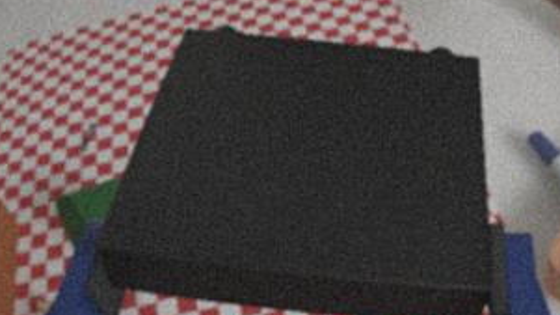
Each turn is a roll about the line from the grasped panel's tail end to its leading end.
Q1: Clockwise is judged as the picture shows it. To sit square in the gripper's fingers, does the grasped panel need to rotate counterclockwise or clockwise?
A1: counterclockwise

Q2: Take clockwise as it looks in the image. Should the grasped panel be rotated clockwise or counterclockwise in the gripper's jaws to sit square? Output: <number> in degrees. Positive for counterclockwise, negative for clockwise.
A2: 7
